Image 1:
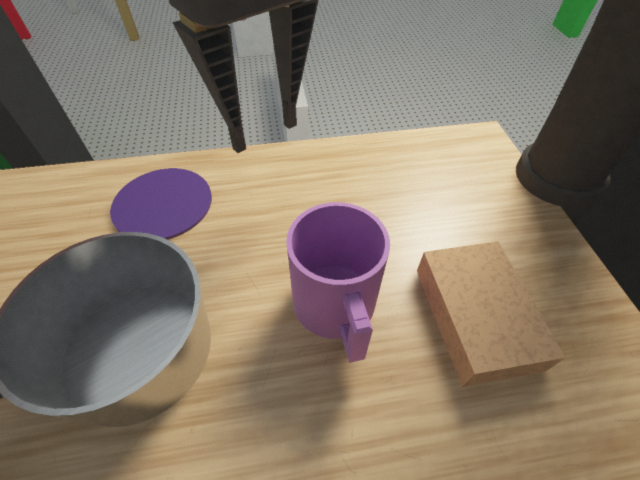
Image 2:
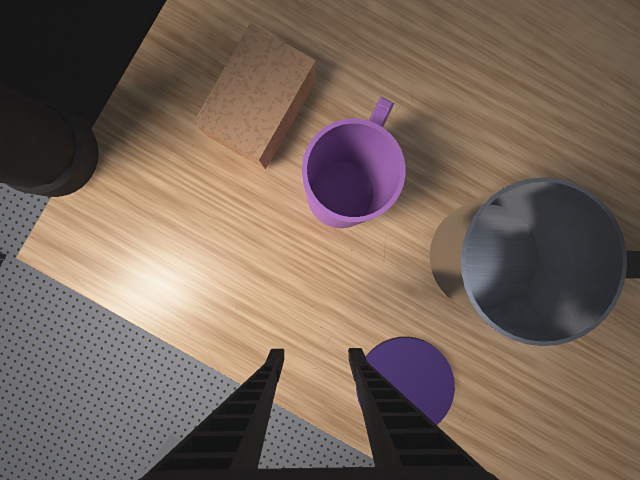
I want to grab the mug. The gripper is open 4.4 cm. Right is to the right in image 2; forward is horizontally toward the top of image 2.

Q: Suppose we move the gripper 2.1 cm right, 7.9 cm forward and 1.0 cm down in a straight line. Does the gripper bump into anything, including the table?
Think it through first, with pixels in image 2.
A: Path of the gripper's tip: (316, 354) to (345, 239)
Height above the table: 8.4 cm to 7.4 cm
Nothing is in the way.
Answer: No
